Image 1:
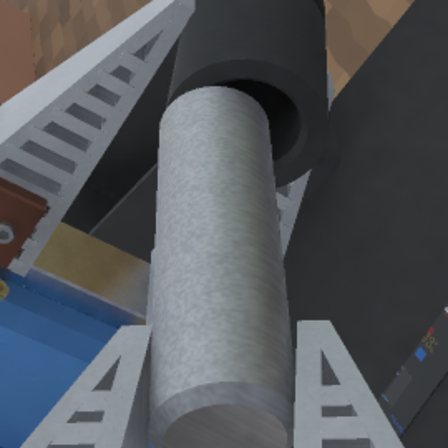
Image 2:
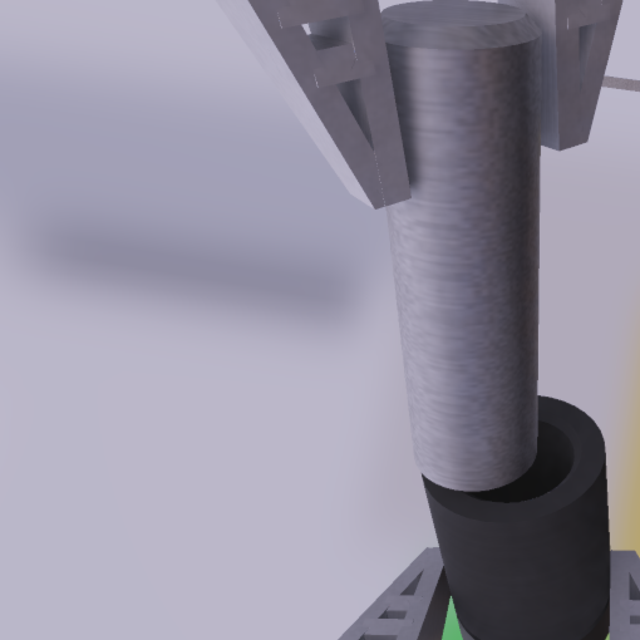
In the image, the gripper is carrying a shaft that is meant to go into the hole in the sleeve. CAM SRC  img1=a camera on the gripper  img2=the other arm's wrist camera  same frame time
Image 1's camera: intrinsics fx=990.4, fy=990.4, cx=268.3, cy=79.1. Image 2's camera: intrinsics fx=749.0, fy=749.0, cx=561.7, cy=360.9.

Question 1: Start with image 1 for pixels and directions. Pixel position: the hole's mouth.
(246, 128)
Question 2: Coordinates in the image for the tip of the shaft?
(214, 124)
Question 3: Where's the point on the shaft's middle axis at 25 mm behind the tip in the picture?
(217, 231)
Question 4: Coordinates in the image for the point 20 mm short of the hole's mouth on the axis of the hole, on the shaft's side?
(239, 208)
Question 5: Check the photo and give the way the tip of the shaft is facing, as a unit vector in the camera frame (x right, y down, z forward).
[-0.07, -0.58, 0.81]
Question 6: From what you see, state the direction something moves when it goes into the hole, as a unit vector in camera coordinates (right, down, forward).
[0.03, -0.56, 0.83]
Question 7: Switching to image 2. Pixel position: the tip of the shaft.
(476, 456)
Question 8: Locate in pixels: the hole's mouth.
(513, 452)
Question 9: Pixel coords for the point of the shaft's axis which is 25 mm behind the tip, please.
(469, 308)
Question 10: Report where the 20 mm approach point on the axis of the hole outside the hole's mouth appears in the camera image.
(496, 341)
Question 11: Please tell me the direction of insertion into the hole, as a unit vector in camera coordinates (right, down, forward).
[0.07, 0.81, 0.59]
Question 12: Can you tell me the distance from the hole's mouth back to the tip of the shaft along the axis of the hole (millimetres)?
1
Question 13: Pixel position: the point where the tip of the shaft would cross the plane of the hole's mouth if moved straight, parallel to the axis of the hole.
(477, 460)
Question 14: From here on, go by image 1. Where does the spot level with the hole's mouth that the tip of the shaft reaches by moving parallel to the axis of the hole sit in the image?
(214, 121)
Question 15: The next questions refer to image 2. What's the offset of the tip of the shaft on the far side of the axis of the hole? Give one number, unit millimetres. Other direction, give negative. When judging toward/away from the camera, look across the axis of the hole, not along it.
0
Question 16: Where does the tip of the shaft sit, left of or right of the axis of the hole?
Left
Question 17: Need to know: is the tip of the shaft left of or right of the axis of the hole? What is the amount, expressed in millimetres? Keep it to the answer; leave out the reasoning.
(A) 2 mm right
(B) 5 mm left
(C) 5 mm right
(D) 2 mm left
B
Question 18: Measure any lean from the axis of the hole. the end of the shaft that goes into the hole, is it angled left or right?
left
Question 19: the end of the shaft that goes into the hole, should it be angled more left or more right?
right
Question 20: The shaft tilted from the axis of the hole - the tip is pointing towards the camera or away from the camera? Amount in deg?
0.4° towards
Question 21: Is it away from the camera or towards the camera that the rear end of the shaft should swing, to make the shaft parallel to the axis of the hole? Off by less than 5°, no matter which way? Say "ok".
ok
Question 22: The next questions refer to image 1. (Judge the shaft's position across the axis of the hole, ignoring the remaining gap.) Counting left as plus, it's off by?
5 mm
